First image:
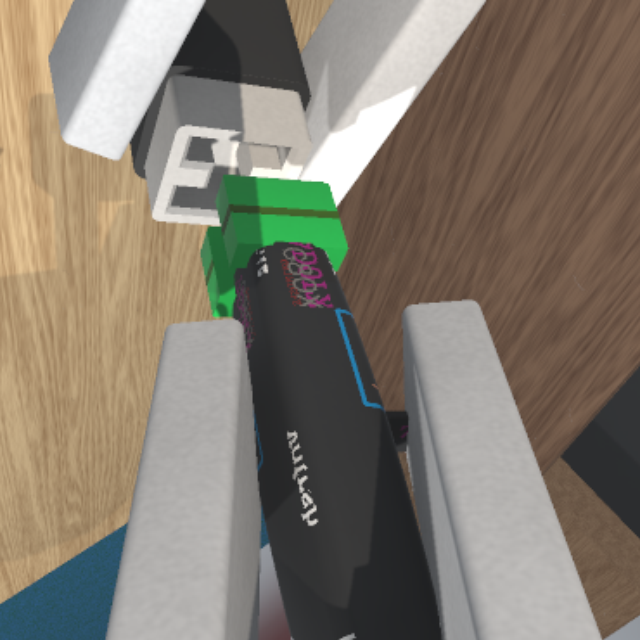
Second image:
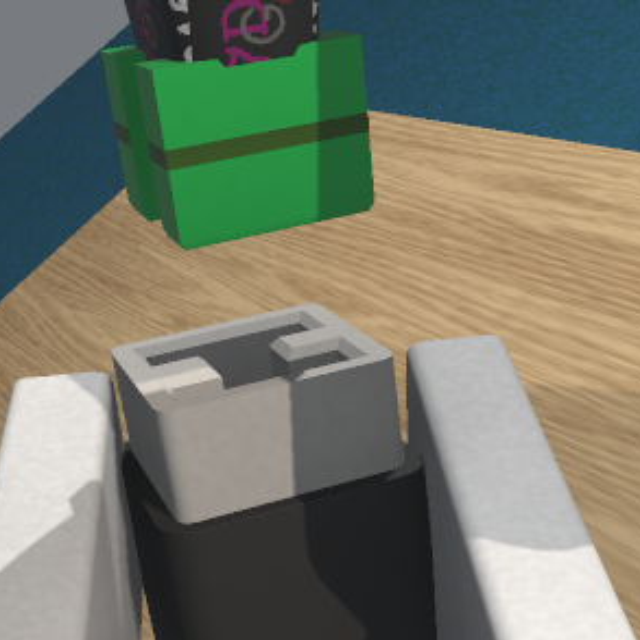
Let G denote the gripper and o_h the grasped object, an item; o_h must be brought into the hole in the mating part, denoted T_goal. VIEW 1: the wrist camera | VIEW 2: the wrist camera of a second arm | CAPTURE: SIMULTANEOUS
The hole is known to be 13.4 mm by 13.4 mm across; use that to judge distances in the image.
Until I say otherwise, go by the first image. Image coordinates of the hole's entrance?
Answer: [230, 181]
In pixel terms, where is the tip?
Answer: [262, 215]
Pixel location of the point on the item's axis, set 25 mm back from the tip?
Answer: [304, 384]
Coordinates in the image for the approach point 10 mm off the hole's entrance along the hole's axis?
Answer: [242, 240]
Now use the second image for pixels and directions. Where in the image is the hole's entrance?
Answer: [244, 352]
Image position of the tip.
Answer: [247, 211]
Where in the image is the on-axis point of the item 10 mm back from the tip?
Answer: [226, 55]
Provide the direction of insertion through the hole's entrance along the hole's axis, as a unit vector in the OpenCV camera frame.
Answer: [0.13, 0.89, 0.44]
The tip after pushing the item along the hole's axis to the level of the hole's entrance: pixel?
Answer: [272, 378]
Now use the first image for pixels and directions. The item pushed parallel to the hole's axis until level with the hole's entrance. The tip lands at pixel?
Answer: [246, 141]
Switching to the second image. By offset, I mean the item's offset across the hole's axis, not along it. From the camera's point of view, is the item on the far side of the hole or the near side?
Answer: The near side
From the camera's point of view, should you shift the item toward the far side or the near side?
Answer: The far side
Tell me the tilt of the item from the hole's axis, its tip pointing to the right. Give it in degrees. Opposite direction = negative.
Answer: -0.8
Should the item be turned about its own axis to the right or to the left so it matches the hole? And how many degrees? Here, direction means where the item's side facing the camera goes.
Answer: 1.7° left
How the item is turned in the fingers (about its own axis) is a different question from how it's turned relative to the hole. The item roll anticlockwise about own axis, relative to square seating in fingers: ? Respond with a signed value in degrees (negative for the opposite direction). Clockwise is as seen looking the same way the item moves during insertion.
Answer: -20.6
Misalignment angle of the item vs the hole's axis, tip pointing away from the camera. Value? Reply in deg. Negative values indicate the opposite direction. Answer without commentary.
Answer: +2.9
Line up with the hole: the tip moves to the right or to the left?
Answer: Left
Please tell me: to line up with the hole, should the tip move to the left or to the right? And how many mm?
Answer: 1.8 mm left
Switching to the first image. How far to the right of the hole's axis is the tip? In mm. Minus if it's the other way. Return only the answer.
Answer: +3.1
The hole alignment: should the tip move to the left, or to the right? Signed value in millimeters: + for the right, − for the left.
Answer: -3.1
